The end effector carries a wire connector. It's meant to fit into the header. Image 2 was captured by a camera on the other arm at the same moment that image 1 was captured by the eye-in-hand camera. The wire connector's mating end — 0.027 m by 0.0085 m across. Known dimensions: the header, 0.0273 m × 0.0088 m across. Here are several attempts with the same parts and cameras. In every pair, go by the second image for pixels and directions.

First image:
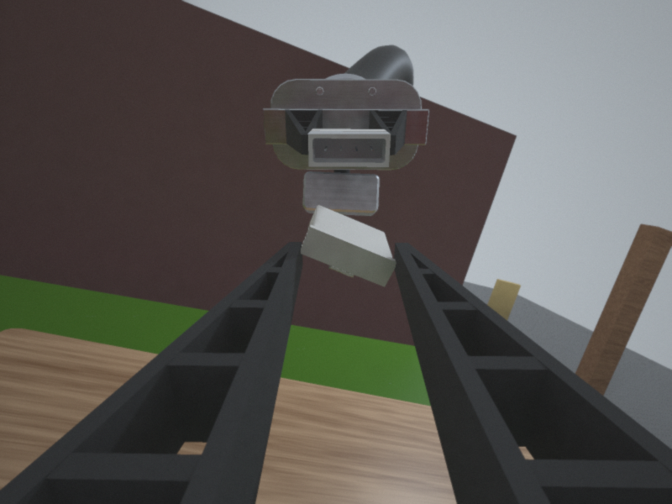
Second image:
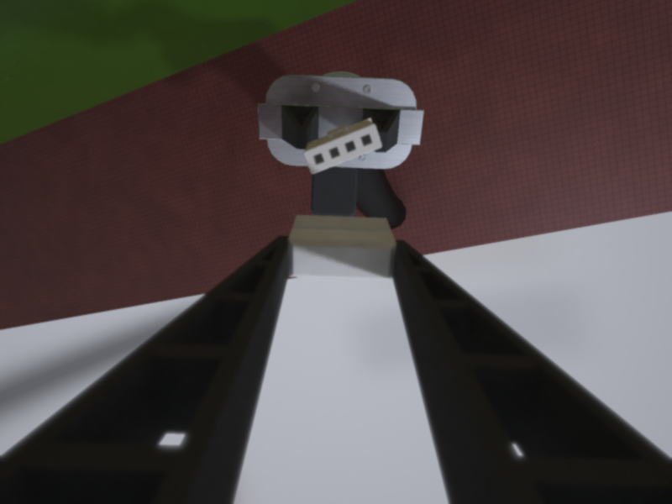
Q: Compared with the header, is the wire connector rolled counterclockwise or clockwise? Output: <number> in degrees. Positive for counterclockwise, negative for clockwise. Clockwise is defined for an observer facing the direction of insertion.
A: -23
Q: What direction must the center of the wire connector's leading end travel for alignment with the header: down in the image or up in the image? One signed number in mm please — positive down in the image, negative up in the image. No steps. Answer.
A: 26.2
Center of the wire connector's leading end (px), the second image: [342, 149]
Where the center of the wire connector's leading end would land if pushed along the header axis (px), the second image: [342, 155]
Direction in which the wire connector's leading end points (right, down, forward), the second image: [-0.01, 0.39, -0.92]

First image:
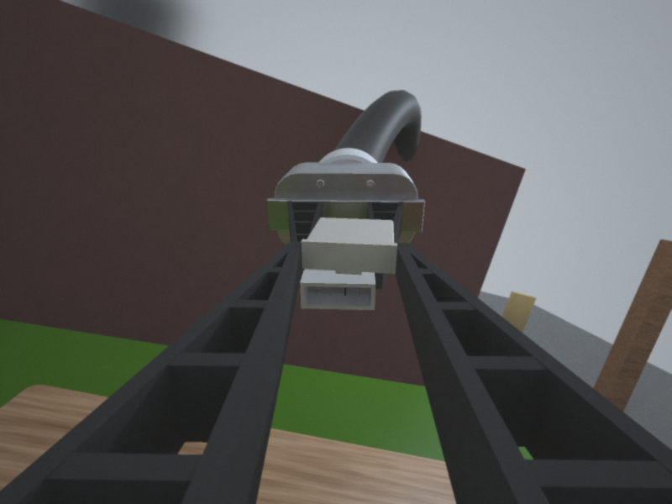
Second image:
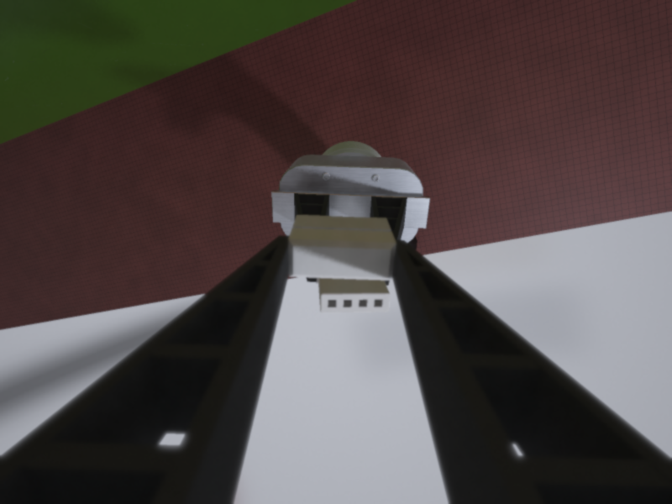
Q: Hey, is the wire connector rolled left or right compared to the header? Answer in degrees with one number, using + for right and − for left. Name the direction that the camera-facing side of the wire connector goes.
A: 0
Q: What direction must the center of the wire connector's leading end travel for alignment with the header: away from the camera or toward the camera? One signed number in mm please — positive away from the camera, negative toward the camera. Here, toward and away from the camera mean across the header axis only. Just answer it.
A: -30.4
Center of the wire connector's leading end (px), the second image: [355, 303]
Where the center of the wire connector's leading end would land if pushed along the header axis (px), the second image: [355, 307]
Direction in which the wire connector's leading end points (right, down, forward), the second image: [0.08, 0.39, -0.92]
